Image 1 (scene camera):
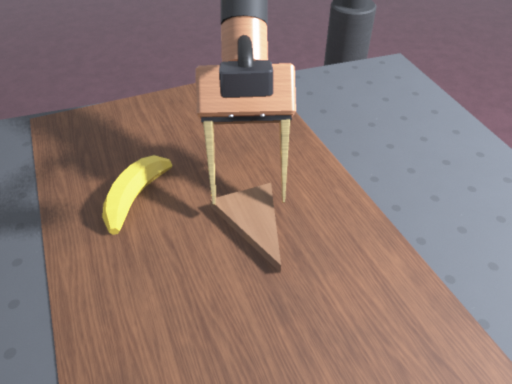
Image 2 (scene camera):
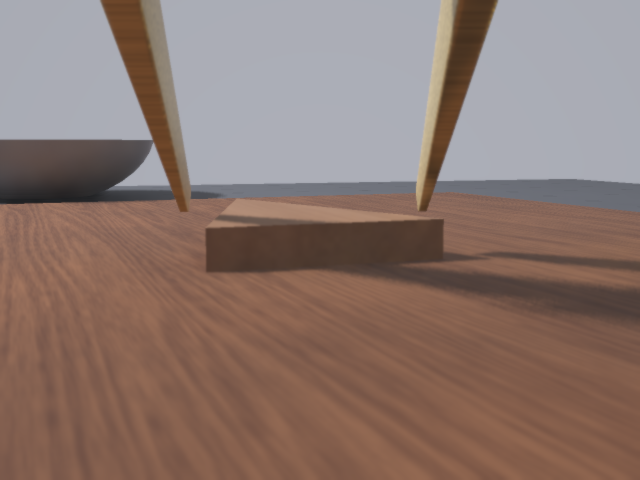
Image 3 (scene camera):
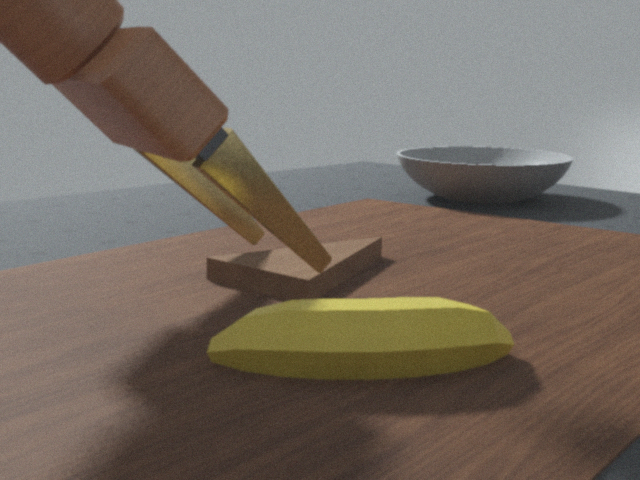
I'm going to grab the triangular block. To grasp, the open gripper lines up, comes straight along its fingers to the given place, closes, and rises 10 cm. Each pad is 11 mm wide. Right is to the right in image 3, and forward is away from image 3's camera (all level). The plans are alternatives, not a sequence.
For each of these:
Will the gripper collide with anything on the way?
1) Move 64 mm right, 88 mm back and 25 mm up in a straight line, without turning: No
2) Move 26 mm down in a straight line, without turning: Yes
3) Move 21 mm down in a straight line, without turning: Yes
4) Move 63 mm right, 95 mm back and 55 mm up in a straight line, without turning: No
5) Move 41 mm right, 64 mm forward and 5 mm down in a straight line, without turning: No
